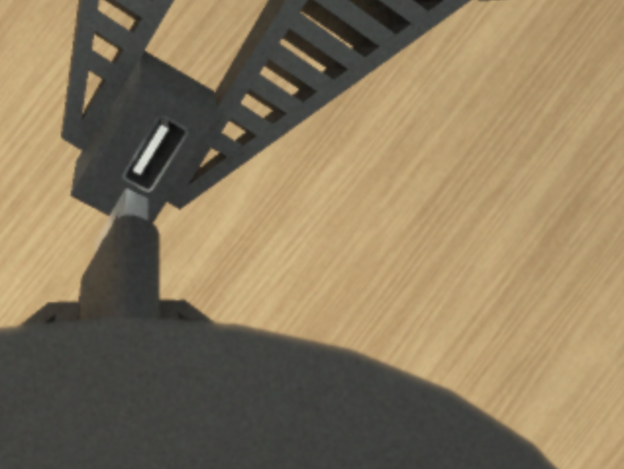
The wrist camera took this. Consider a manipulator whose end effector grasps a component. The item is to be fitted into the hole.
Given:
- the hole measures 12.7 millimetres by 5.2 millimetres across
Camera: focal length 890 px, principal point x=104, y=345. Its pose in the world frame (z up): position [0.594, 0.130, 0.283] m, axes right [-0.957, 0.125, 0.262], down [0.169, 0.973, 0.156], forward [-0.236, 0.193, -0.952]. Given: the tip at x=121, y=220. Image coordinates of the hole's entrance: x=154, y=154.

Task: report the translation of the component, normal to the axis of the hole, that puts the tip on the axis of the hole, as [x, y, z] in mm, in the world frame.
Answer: [-5.4, -7.8, 5.4]
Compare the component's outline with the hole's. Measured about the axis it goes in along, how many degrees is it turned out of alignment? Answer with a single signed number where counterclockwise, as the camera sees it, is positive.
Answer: +3 degrees
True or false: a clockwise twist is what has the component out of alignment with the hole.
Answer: False
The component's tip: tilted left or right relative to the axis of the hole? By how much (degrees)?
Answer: 0°
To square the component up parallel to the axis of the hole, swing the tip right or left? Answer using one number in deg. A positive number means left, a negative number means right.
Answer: 0
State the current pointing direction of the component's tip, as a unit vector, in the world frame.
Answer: [-0.33, -0.45, -0.83]
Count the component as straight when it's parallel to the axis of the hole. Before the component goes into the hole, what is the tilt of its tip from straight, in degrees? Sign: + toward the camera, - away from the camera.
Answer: +5°
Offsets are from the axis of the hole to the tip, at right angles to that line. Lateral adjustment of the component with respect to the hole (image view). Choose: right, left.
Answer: Right
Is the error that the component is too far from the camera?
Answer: Yes
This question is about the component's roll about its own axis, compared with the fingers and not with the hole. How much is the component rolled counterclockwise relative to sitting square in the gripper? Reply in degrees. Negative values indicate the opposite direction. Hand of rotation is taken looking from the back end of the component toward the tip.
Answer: -27
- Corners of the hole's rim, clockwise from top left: x=160, y=116, x=186, y=130, x=149, y=190, x=124, y=176
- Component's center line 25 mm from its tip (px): x=116, y=304
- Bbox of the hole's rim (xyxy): [124, 116, 186, 190]
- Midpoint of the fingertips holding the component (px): x=116, y=314
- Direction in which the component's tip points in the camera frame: [0.04, -0.62, 0.78]
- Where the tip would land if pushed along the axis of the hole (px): x=122, y=203
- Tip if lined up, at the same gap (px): x=155, y=169
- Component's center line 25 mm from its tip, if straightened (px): x=117, y=292
